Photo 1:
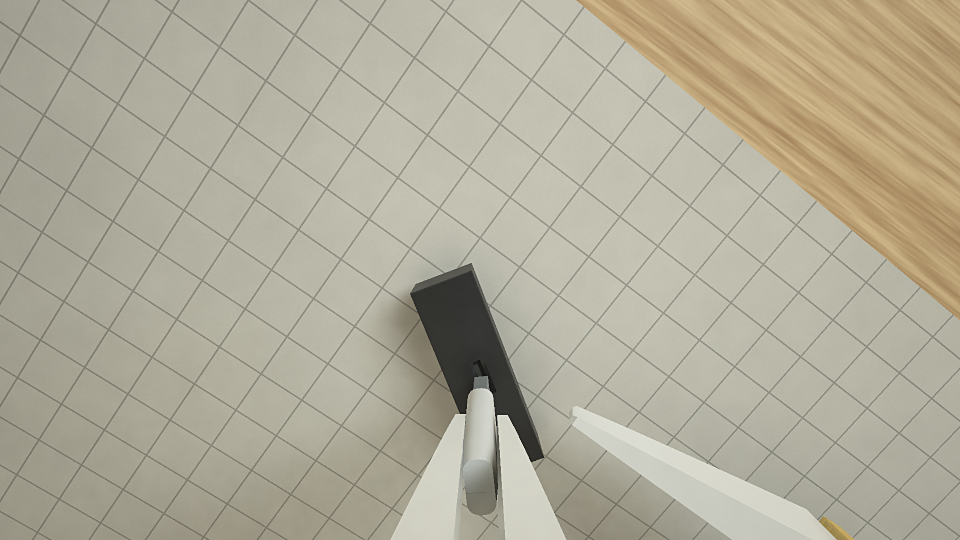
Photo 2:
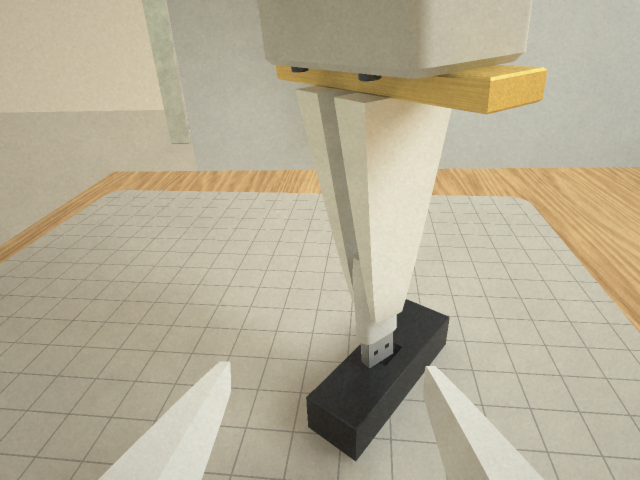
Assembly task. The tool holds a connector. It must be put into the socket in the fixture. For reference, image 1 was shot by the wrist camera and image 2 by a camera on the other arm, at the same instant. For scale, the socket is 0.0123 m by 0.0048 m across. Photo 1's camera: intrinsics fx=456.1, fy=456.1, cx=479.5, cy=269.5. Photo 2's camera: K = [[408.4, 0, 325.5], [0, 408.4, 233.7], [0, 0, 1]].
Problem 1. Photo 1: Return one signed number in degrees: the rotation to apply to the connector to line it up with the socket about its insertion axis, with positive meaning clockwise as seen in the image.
-15
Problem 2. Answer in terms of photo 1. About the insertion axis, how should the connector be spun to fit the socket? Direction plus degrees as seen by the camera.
CCW 15°
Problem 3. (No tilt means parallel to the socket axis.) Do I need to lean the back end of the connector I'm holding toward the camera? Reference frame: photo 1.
Yes.
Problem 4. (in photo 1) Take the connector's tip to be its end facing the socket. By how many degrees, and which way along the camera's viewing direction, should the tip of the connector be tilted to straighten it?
2° away from the camera
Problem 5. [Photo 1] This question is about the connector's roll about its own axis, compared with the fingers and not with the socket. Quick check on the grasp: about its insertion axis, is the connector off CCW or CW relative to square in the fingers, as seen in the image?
CCW
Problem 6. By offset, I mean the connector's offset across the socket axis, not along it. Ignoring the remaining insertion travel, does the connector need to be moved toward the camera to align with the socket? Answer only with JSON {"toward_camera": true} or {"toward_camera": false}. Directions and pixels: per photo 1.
{"toward_camera": true}
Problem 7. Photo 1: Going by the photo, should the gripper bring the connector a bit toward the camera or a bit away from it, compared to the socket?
A bit toward the camera, 5 mm.
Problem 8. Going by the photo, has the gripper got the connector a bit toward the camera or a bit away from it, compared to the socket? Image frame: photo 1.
A bit away from the camera, 5 mm.
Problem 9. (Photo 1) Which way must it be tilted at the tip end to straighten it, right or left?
left
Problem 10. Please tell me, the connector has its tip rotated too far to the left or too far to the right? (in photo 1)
Too far to the right.
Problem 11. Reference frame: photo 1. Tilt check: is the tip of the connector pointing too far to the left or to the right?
right
